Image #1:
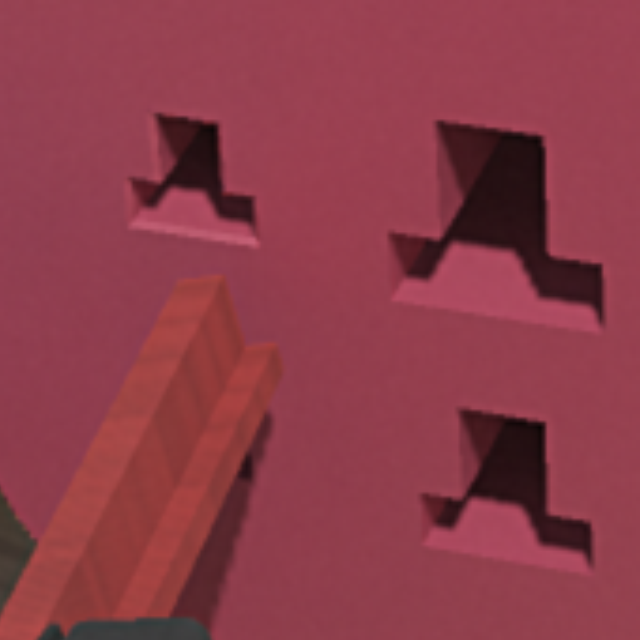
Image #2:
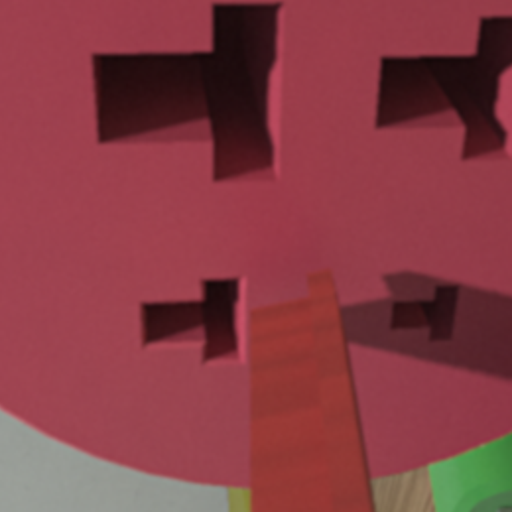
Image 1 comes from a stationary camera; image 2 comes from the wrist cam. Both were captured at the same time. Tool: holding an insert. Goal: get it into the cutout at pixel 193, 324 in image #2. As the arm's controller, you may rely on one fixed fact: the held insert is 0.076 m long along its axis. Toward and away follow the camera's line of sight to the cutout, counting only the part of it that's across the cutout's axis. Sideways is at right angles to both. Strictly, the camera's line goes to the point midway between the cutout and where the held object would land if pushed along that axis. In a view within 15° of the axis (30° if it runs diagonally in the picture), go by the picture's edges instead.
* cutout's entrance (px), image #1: (188, 177)
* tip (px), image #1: (216, 327)
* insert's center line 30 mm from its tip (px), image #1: (107, 542)
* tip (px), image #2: (296, 316)
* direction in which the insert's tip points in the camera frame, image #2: [-0.01, -0.49, 0.87]
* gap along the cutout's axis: 0.44 cm
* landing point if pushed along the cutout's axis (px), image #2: (290, 292)
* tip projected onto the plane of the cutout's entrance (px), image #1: (237, 293)

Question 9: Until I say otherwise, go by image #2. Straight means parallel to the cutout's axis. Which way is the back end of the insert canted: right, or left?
It's canted left.

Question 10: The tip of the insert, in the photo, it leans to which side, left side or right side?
right

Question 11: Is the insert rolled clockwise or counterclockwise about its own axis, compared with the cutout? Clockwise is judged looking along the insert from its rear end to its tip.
counterclockwise

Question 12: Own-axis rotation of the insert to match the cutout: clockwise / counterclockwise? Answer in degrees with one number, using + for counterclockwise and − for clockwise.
-14

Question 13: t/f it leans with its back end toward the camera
true

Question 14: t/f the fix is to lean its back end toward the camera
false

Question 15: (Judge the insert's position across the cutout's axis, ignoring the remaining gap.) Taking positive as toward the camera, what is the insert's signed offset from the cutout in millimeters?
+1.7 mm

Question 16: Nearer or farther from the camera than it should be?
nearer

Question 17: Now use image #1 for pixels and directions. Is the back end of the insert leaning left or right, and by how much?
Right, 3°

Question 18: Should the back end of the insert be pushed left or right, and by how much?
Left, 3°
